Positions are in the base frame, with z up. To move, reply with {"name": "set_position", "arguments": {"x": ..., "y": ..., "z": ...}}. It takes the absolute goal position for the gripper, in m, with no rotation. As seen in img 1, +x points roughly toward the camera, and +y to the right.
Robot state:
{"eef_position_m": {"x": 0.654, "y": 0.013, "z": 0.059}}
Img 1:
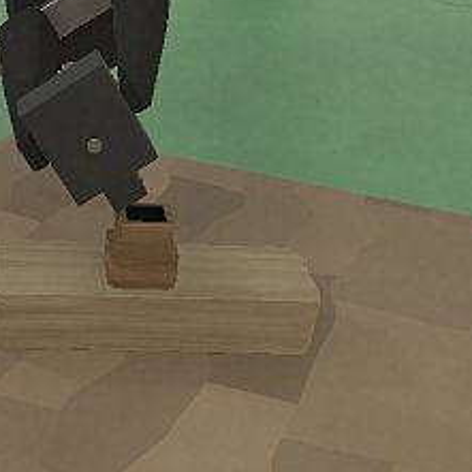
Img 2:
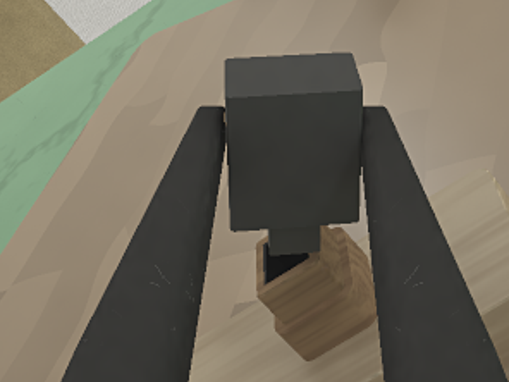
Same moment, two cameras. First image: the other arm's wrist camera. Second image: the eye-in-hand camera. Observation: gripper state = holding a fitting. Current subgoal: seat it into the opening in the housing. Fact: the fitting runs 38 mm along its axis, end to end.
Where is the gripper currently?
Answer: {"x": 0.654, "y": 0.013, "z": 0.059}
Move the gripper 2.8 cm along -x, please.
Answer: {"name": "set_position", "arguments": {"x": 0.626, "y": 0.013, "z": 0.059}}
